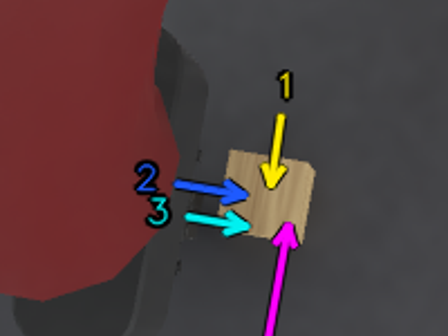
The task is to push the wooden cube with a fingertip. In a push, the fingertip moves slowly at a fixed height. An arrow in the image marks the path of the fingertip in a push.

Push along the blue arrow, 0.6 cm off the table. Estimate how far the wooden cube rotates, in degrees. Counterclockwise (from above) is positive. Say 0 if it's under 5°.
0
